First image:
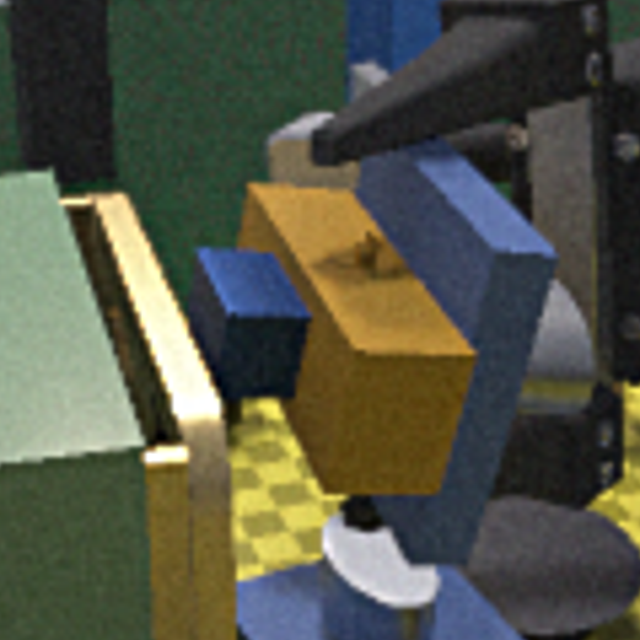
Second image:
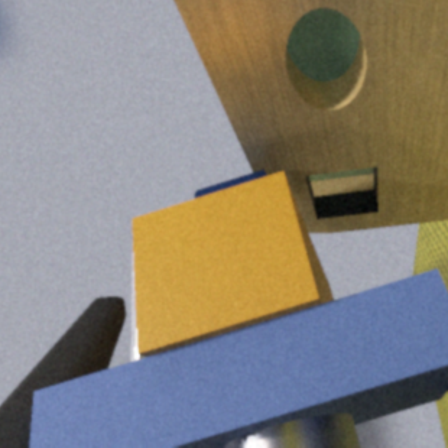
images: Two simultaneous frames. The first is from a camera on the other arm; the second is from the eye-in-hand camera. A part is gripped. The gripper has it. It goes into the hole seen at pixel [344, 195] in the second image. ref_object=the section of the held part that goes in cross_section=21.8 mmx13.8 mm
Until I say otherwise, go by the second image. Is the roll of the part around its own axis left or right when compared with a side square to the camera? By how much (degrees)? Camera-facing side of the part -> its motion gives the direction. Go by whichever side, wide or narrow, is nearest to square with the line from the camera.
10° left
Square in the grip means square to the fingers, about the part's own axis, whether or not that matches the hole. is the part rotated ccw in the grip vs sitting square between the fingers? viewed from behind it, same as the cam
yes
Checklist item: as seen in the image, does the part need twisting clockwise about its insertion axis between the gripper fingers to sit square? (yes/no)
Yes
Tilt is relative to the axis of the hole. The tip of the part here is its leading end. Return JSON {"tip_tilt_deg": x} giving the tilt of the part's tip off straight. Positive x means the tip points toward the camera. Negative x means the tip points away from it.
{"tip_tilt_deg": -2}
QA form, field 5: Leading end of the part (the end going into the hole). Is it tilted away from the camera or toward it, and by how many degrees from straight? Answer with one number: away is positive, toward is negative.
2°
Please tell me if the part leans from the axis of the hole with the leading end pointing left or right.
left
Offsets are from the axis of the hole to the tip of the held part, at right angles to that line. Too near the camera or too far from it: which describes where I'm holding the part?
Too near the camera.
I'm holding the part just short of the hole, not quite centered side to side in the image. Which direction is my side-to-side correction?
Rightward.
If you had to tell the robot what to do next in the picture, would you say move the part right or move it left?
I'd say move it right.
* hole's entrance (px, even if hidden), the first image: (204, 462)
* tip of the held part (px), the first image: (204, 321)
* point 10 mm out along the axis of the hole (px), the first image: (269, 454)
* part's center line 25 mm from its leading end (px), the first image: (362, 328)
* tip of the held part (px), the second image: (244, 202)
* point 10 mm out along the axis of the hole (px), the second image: (351, 241)
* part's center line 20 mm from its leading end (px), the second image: (264, 302)
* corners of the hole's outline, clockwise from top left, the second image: (304, 176), (378, 166), (378, 212), (316, 219)
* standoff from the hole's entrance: 1.9 mm
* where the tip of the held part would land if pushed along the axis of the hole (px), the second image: (244, 194)
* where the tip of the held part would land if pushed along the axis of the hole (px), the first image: (192, 322)
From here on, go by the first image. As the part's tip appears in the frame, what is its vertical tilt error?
Tip tilted up
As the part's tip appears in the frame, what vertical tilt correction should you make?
Tip tilted down
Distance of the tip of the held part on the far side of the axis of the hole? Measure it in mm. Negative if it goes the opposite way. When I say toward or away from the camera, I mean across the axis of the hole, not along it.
-4.5
